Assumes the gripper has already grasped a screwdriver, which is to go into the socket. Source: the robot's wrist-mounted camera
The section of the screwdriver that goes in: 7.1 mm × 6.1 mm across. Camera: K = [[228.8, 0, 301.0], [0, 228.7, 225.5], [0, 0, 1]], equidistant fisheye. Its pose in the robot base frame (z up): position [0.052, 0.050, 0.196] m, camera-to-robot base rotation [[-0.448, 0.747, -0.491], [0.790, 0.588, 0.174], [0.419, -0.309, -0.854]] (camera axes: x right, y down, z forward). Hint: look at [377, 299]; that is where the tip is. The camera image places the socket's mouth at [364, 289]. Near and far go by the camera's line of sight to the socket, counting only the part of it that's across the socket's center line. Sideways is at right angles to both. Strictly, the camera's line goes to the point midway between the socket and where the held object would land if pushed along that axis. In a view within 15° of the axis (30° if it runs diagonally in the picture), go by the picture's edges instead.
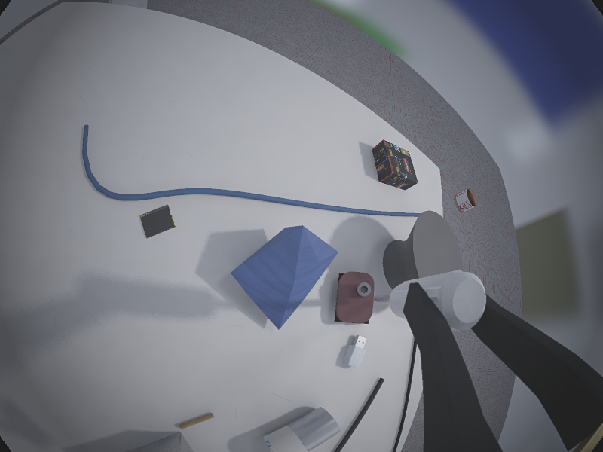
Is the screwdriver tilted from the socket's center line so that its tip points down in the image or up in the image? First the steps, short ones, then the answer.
Tip at [377, 299]
50 mm back along its center line: [394, 300]
If it were straight, that would be at [395, 292]
The difference has a component of 6.5 px down in the image
At about 1.34 px/mm, that's 6.5 / 1.34 = 4.9 mm
Its rear end leans asin(4.9 / 50) = 6° that way, so its tip points up in the image
So: up
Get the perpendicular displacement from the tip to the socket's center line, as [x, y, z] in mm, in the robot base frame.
[-3.6, -13.7, -5.9]
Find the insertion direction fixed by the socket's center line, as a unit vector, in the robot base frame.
[-0.17, 0.43, -0.89]
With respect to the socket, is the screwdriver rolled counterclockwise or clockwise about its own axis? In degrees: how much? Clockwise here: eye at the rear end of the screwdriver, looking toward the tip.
Unclear from this view: somewhere between 0° and 32° counterclockwise. I'd look again from closer, or from another side.
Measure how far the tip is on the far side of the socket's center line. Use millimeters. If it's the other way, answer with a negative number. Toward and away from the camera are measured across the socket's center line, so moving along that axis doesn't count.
7.3
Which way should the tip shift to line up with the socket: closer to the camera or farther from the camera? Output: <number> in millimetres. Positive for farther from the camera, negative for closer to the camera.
-7.3
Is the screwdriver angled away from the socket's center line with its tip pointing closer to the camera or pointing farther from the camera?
farther
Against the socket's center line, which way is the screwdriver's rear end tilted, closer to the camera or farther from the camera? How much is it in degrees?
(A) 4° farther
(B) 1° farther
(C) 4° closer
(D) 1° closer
C
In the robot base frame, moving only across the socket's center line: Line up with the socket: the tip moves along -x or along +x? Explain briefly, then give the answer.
Move down in the image ≈ -13.5 mm, along [0.66, 0.72, 0.22]
Move farther from the camera ≈ -7.3 mm, along [-0.73, 0.55, 0.40]
x: -13.5 × 0.66 + -7.3 × -0.73 = -3.6 mm
So: -x
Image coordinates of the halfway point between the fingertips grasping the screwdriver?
[436, 294]
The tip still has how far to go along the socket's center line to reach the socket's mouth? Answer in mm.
Unclear from this far: probably 0 to 18 mm. A closer look would help.
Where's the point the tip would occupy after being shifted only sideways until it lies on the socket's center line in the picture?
[364, 289]
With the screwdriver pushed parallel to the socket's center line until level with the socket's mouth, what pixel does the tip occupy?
[376, 299]
